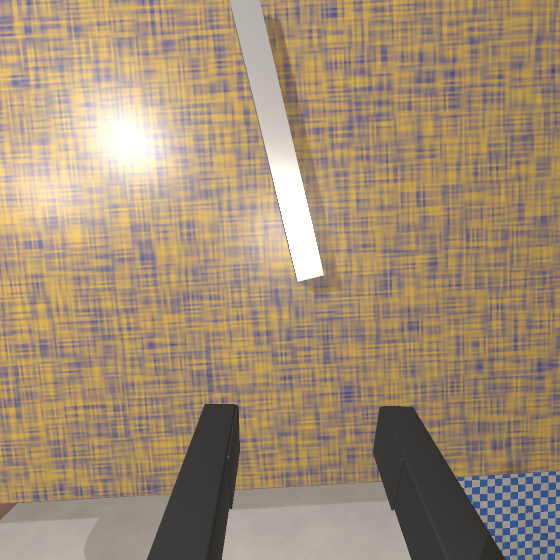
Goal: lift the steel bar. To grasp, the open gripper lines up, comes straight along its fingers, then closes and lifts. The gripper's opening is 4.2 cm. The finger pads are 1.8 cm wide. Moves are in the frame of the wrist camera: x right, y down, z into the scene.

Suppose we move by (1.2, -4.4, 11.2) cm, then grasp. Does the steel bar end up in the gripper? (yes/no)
no

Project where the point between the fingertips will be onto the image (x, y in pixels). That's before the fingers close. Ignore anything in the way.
(311, 282)

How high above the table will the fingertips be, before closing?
2.6 cm

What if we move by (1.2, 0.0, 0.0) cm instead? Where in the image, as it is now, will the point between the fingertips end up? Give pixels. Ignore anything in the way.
(346, 429)

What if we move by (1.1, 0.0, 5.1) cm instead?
(321, 378)

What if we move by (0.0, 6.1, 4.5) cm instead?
(299, 519)

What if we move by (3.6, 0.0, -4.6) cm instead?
(548, 555)

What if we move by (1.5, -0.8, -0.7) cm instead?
(362, 413)

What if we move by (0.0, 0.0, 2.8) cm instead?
(301, 396)

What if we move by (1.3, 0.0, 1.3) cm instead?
(342, 412)

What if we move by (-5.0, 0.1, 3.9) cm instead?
(181, 388)
